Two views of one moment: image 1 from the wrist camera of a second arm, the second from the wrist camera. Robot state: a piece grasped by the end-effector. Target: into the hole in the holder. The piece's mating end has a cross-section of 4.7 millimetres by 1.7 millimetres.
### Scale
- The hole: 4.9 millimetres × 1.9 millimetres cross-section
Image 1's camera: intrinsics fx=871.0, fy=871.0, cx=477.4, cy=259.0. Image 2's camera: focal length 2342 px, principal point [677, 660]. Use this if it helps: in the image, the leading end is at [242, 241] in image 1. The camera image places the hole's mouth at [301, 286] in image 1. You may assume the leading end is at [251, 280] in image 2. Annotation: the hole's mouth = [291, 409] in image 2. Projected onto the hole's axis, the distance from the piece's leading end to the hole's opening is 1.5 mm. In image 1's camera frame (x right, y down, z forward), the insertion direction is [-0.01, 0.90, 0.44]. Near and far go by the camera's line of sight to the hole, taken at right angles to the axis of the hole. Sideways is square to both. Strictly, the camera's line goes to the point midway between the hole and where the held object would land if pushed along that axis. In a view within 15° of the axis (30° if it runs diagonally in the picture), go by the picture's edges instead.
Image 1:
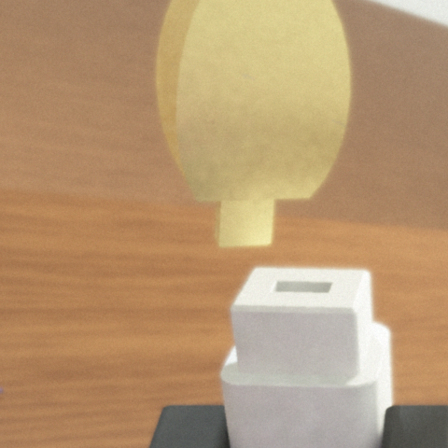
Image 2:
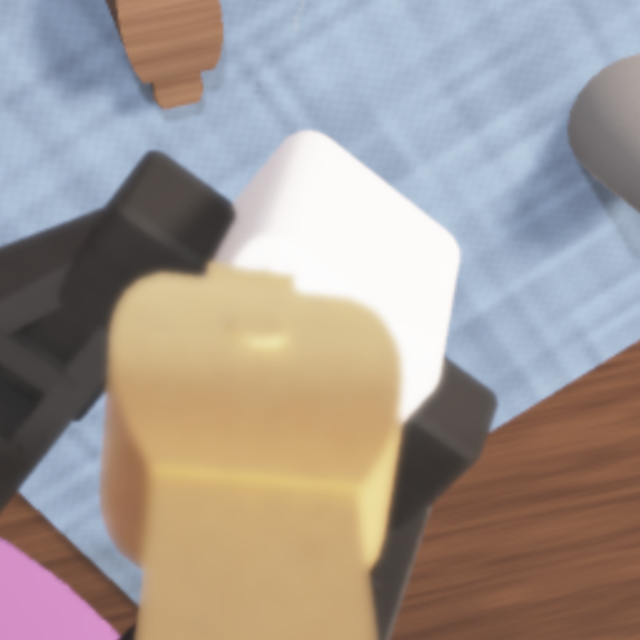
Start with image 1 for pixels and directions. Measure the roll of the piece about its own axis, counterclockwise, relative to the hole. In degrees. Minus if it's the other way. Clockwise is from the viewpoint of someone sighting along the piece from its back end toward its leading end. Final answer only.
30
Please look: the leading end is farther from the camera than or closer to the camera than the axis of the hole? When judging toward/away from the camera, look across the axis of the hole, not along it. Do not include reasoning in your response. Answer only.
Farther
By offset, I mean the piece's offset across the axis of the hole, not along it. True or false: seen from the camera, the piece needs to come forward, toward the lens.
True
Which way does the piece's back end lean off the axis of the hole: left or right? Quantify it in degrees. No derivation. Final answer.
Right, 9 degrees
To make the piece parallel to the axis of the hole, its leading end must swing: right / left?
Right
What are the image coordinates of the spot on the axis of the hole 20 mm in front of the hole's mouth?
[280, 53]
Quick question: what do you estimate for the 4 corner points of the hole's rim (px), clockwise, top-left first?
[276, 280], [332, 282], [328, 292], [270, 291]
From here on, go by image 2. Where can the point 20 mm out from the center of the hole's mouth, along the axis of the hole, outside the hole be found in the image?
[239, 591]
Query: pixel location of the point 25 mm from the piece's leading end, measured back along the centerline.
[252, 551]
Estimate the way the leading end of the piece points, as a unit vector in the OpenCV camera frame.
[-0.14, -0.62, 0.77]
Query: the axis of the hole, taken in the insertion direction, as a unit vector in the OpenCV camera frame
[-0.01, -0.54, 0.84]
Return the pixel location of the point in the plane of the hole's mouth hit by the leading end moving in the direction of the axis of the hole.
[255, 269]
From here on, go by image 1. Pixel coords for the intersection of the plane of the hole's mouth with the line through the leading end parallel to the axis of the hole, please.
[244, 256]
